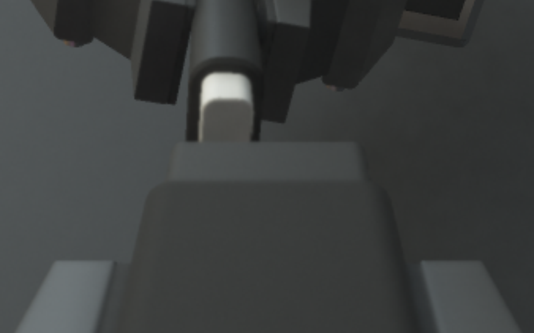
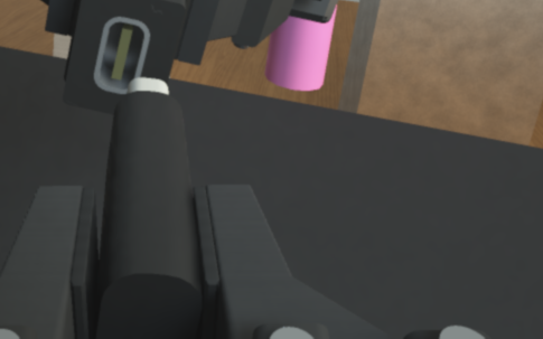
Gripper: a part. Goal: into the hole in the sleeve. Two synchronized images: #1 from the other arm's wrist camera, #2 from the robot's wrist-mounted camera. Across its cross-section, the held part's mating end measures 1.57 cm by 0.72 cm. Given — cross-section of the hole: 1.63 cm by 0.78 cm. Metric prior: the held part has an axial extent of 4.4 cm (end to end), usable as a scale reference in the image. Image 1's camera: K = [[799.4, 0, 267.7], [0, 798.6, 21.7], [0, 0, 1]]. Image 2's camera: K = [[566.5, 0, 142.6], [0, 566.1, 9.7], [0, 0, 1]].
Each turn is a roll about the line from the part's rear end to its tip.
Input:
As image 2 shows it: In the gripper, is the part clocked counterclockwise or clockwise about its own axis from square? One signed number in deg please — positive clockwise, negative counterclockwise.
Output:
8
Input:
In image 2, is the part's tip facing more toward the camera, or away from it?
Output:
Away
